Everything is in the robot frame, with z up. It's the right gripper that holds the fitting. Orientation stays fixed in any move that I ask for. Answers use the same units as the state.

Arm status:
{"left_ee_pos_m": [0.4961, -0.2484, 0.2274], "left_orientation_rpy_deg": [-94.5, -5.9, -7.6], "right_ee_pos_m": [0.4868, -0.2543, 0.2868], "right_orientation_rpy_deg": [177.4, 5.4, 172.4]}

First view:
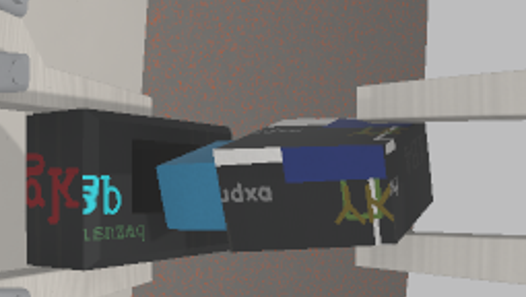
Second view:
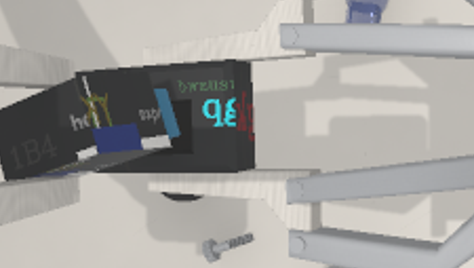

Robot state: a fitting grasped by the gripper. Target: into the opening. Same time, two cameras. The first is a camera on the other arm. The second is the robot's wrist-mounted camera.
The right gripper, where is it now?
[0.4868, -0.2543, 0.2868]
